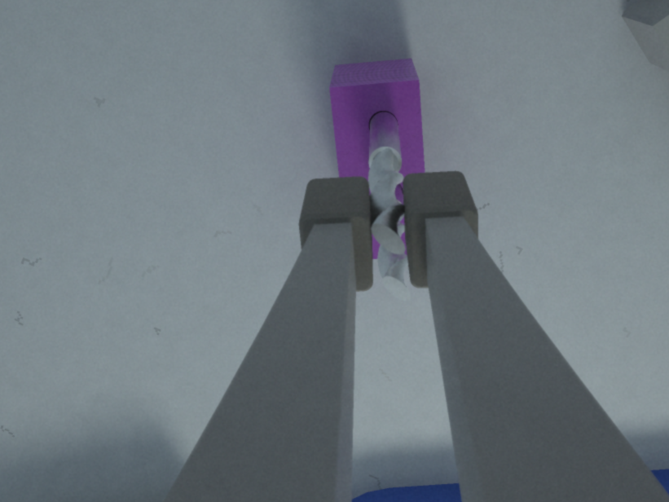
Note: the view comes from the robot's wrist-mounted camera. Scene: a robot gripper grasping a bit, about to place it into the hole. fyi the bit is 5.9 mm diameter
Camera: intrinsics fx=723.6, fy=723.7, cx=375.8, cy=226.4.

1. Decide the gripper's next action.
It's lined up and straight, so guide it straight in.
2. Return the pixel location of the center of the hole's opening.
(383, 125)
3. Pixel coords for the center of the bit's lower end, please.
(383, 124)
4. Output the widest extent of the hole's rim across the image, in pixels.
29 px
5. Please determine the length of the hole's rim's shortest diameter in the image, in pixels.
29 px
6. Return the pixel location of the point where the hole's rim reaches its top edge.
(383, 110)
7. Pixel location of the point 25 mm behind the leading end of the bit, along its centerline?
(385, 158)
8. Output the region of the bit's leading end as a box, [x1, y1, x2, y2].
[372, 114, 394, 135]
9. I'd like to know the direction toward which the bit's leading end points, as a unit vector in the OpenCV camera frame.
[0.00, -0.37, 0.93]
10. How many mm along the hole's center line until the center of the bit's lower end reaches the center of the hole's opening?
Unclear from nearly end-on: about 0 to 7 mm. A look from the side would settle it.
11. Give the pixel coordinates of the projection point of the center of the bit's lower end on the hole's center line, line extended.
(383, 125)
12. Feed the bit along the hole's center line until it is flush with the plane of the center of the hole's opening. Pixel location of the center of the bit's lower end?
(383, 124)
